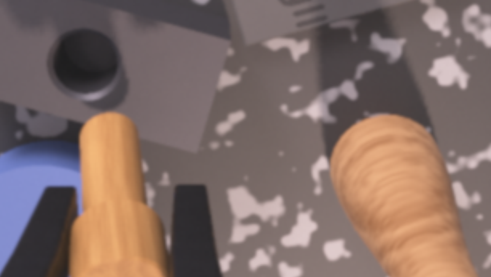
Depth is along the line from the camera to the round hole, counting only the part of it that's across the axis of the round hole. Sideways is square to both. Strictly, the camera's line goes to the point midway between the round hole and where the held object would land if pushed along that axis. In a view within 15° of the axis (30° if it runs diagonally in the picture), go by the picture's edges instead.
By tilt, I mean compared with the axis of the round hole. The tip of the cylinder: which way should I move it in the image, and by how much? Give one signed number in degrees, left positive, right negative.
-11.9°

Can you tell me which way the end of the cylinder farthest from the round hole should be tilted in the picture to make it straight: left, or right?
Left

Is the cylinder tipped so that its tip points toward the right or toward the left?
Its tip points toward the left.

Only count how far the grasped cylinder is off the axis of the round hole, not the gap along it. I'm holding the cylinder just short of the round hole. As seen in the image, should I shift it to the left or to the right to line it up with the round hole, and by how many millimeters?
To the left, 11.6 mm

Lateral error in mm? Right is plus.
11.6 mm

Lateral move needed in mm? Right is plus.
-11.6 mm

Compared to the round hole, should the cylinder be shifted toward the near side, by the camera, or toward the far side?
Toward the near side, 10.5 mm.

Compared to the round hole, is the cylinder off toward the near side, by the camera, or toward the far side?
Toward the far side, 10.5 mm.

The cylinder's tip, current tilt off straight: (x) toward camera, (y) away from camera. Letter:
x

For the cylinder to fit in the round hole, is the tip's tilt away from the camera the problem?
No

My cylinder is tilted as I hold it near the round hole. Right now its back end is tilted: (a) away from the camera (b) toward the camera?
a
